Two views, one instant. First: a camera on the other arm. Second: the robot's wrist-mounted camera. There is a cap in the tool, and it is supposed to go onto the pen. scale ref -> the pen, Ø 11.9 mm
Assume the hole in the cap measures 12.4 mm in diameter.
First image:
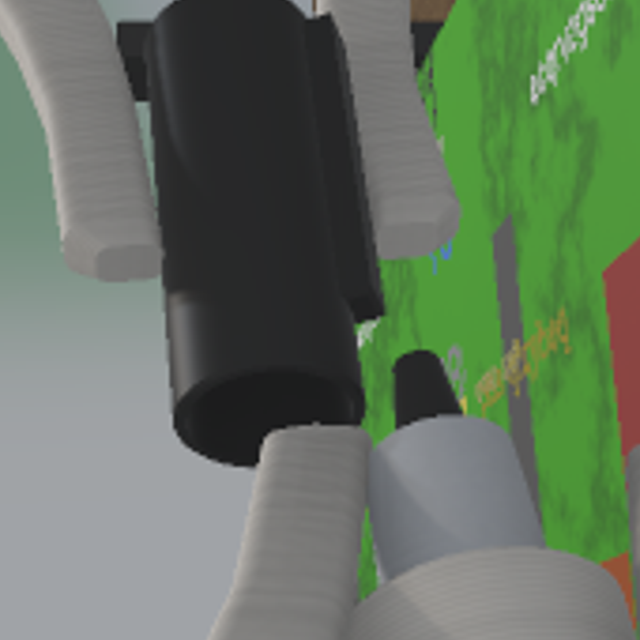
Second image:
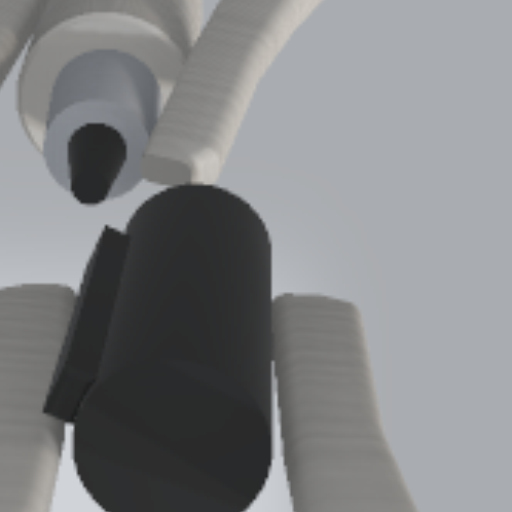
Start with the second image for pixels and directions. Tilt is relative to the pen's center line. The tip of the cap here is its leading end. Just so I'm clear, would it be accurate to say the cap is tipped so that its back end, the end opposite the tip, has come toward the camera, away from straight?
Yes

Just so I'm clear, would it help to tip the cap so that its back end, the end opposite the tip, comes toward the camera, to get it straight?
No

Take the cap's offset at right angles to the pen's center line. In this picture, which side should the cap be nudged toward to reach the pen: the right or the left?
It should be nudged toward the left.

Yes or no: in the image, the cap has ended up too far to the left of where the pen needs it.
No

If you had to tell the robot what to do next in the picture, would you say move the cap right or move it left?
I'd say move it left.

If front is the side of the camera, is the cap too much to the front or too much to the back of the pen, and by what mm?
Too much to the back, 5 mm.

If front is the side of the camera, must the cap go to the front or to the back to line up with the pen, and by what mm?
To the front, 5 mm.

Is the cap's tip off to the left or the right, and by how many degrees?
The right, 2°
